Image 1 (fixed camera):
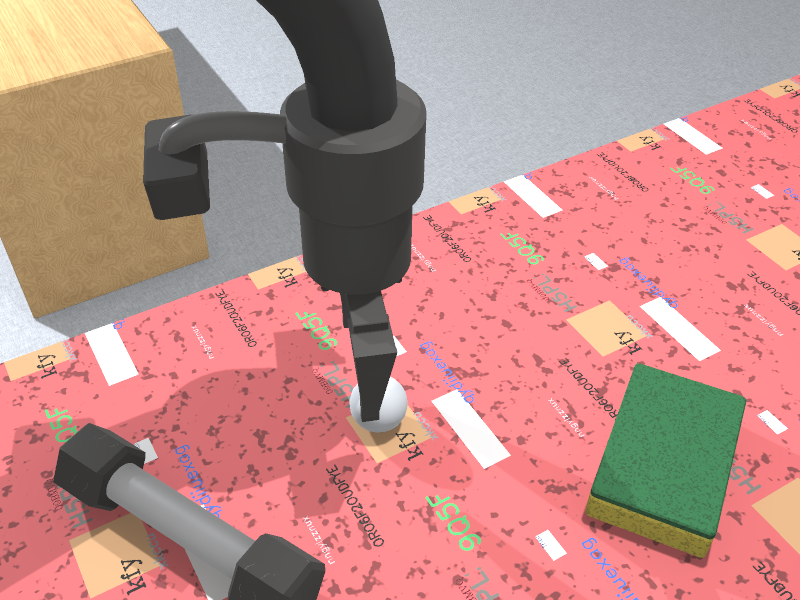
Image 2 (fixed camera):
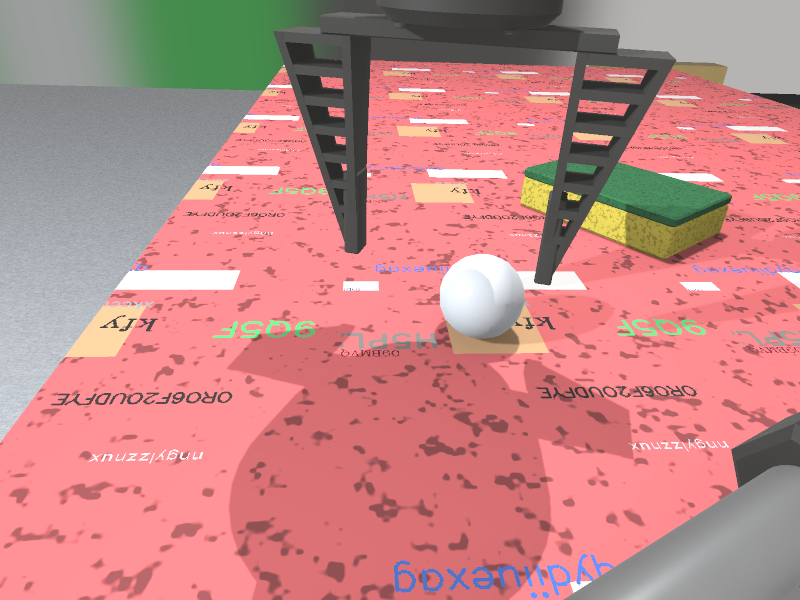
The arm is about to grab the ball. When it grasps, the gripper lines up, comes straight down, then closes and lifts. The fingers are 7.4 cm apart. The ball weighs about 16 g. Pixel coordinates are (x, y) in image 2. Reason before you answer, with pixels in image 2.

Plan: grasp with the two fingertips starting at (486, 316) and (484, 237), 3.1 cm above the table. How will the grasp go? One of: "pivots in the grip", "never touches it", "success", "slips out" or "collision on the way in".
Way in: clear.
The fingers overlap it by 0.7 cm from their tips.
They meet a corner or a slope.
That's too steep for friction to hold.
Answer: slips out
